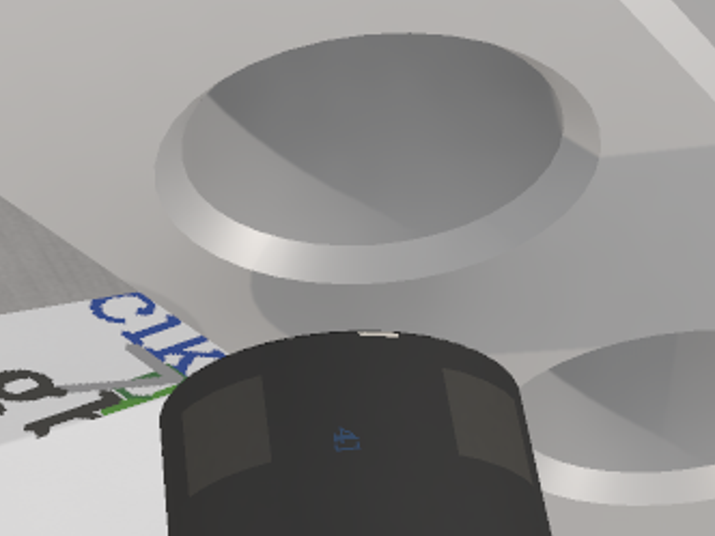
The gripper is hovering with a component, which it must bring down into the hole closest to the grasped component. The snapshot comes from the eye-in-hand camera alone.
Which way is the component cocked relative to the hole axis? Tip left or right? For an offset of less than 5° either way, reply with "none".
none

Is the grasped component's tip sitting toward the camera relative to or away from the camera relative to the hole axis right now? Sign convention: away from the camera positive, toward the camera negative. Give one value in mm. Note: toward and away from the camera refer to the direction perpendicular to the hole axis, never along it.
12.1

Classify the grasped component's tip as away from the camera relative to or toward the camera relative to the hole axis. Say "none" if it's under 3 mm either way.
away

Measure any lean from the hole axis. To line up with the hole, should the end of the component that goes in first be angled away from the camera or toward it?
away

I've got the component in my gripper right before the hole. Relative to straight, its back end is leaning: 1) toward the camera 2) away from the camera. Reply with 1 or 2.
2
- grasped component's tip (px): (336, 408)
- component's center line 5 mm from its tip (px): (349, 493)
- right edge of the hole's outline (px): (570, 147)

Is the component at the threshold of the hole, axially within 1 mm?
no
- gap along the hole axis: 8.0 mm
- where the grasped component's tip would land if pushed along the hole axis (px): (320, 285)
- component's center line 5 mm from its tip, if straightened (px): (348, 492)
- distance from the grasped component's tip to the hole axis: 12.8 mm
